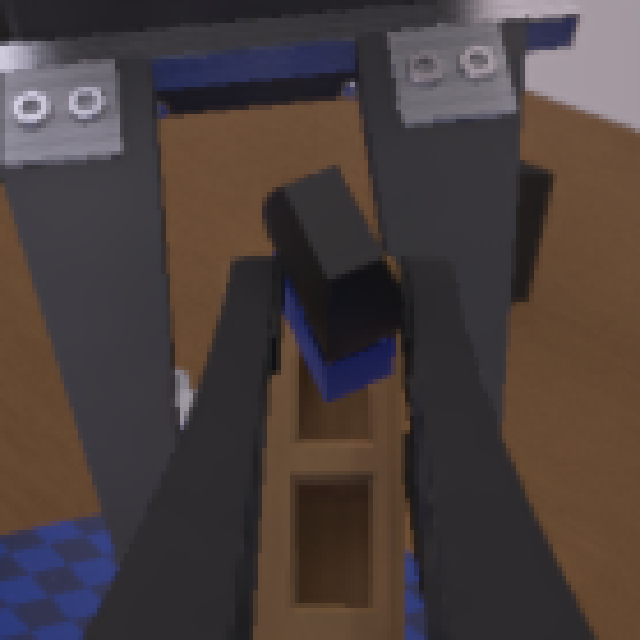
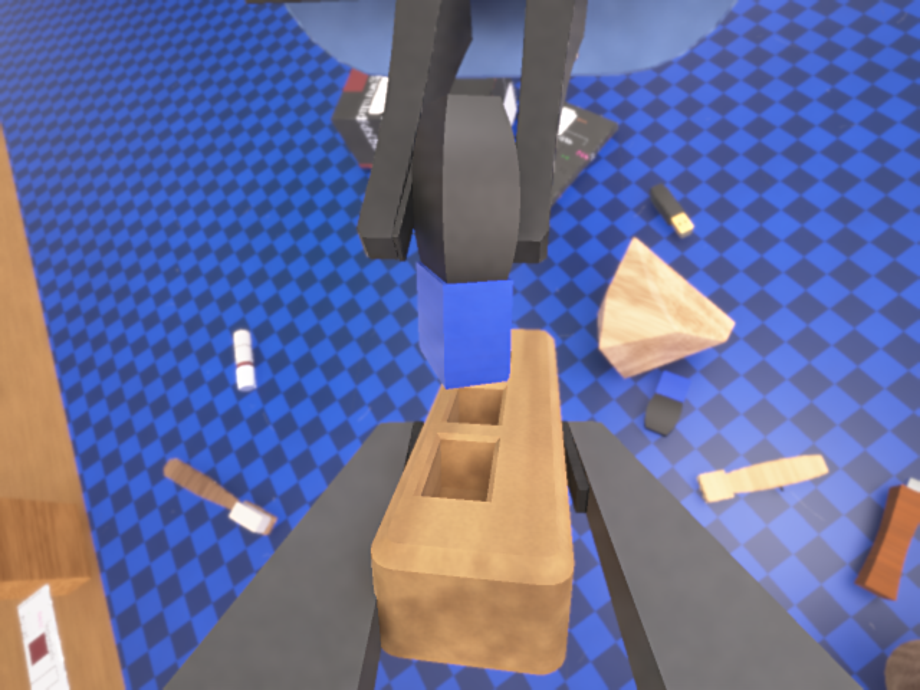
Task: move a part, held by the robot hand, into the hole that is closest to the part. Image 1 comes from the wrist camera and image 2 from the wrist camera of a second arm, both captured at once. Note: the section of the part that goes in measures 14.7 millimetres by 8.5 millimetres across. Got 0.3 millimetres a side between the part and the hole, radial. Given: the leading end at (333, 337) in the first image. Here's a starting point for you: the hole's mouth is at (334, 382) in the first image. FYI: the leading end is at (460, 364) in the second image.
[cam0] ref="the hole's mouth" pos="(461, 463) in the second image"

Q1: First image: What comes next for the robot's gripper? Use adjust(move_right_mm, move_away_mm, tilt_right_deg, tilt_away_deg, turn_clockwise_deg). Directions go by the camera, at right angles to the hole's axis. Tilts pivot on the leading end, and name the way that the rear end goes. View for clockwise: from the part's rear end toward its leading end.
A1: adjust(0.1, -0.2, 0, 0, 25)

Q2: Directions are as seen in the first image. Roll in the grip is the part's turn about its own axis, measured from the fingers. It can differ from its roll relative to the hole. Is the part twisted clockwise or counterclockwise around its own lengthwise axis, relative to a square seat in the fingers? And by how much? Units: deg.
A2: counterclockwise, 25.1°
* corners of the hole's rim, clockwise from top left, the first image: (300, 326), (369, 327), (369, 440), (297, 439)
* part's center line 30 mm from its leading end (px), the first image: (332, 233)
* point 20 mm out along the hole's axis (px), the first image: (333, 327)
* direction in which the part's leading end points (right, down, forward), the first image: [0.01, 0.47, 0.88]
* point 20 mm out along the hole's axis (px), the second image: (460, 337)
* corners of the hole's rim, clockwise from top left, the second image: (440, 434), (495, 438), (486, 497), (420, 492)
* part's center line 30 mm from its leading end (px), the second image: (459, 129)
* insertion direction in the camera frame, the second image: [0.00, 0.94, 0.34]
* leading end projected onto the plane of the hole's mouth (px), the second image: (461, 464)
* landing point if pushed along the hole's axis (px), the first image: (333, 380)
